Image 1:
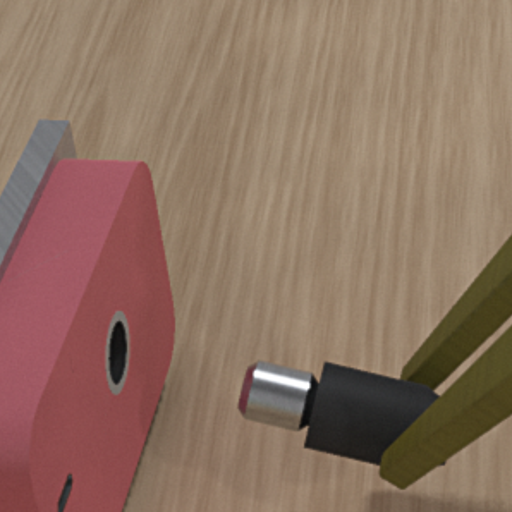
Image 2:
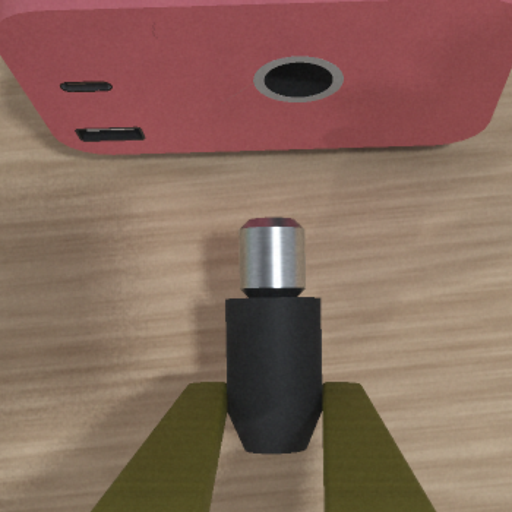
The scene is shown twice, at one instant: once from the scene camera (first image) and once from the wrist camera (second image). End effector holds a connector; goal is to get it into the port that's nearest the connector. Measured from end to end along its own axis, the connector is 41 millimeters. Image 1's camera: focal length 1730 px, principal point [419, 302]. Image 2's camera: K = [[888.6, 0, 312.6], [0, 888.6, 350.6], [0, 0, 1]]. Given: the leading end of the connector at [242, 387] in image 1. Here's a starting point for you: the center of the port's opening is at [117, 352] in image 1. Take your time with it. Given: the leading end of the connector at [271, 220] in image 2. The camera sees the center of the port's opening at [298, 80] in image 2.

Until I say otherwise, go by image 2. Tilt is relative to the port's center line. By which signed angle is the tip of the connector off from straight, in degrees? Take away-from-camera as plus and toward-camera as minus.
-14°
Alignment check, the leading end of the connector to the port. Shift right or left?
right
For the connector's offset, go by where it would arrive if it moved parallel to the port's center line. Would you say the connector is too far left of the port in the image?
Yes
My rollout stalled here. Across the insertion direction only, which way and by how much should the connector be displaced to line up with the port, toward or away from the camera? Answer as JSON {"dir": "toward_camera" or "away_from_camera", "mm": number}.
{"dir": "toward_camera", "mm": 2.8}
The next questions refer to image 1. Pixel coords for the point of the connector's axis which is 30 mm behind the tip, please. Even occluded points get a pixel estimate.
[394, 423]
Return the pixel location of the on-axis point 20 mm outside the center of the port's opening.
[218, 356]
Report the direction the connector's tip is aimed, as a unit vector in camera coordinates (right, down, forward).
[-0.97, -0.24, -0.04]
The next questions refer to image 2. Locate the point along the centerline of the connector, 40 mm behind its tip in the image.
[275, 443]
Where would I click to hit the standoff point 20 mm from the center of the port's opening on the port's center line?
[301, 183]
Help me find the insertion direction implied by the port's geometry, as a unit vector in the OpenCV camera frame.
[-0.03, -0.98, 0.21]
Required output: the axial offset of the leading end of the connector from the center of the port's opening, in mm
25.6 mm
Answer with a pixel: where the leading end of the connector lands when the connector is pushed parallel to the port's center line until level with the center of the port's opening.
[269, 88]
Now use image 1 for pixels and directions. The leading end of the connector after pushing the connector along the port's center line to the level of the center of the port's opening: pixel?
[112, 381]
